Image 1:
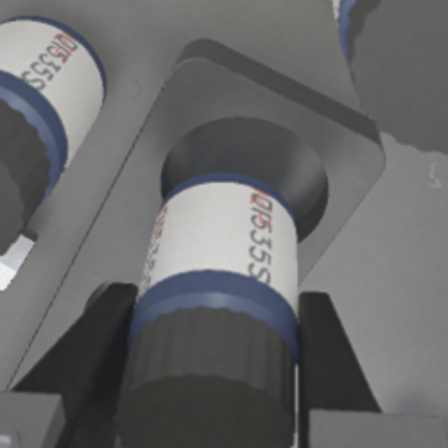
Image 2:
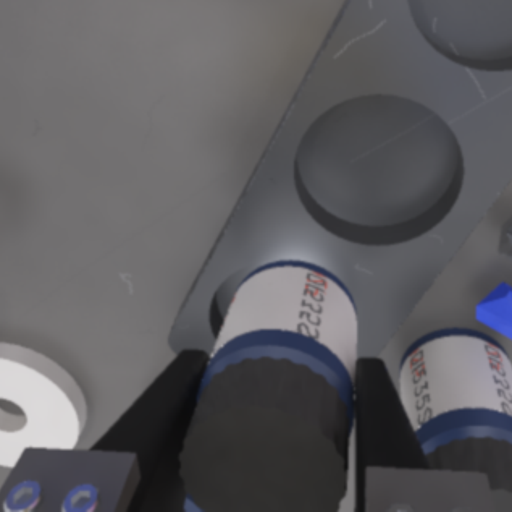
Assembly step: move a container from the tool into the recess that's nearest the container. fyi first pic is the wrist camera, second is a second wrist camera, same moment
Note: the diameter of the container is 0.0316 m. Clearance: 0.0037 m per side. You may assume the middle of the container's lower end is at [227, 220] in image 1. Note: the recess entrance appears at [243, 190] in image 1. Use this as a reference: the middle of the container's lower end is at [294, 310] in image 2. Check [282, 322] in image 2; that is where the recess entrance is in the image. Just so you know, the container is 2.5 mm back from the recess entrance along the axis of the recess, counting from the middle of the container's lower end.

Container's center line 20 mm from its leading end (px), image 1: [219, 292]
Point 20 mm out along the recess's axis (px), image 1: [235, 252]
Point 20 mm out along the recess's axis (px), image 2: [272, 384]
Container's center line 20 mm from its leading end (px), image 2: [283, 366]
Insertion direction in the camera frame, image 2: [0.07, -0.38, 0.92]
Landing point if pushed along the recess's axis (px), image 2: [295, 303]
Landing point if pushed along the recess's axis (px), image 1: [228, 212]

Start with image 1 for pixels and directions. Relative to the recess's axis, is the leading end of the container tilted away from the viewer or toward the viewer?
Toward

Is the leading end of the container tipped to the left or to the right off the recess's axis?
Left

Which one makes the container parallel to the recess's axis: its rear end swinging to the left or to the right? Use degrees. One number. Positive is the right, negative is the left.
-2

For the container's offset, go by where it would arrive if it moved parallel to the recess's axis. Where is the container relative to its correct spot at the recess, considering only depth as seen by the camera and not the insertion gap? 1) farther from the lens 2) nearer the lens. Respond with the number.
1

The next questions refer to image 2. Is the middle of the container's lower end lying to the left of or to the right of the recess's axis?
Right
